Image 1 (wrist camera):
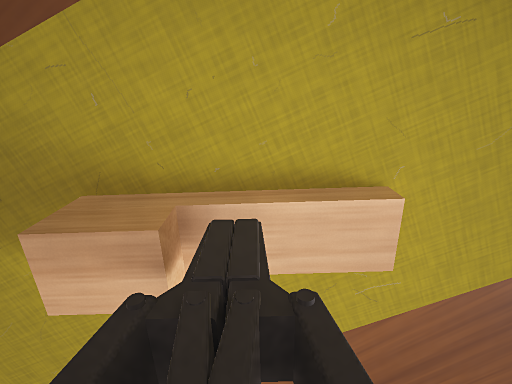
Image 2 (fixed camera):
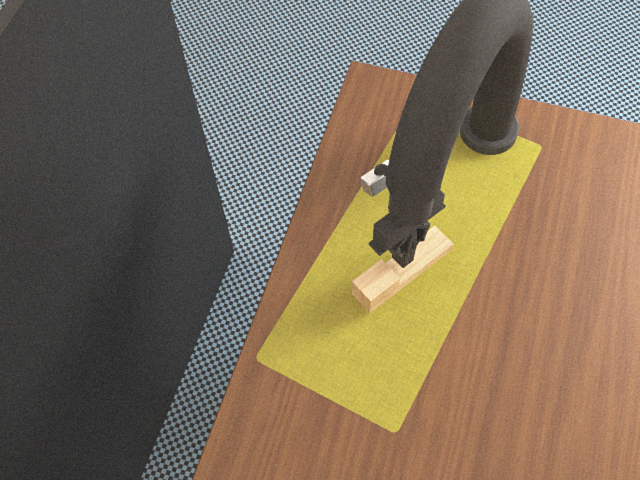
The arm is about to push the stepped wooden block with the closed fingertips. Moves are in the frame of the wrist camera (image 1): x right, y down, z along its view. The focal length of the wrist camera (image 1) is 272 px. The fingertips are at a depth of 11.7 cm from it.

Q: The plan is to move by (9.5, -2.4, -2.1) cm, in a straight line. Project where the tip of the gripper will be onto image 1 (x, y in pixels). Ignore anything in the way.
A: (500, 190)

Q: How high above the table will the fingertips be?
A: 4.2 cm

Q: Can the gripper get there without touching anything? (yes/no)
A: yes
